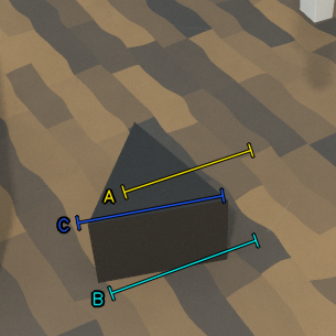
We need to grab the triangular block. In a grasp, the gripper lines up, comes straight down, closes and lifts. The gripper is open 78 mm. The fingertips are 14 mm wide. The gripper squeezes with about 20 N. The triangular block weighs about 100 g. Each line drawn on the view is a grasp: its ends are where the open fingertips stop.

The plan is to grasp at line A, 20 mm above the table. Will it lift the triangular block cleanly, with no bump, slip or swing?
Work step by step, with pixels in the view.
Open fingertips: (124, 192) and (250, 150)
Way in: a finger hits the triangular block at (123, 167).
Answer: No.
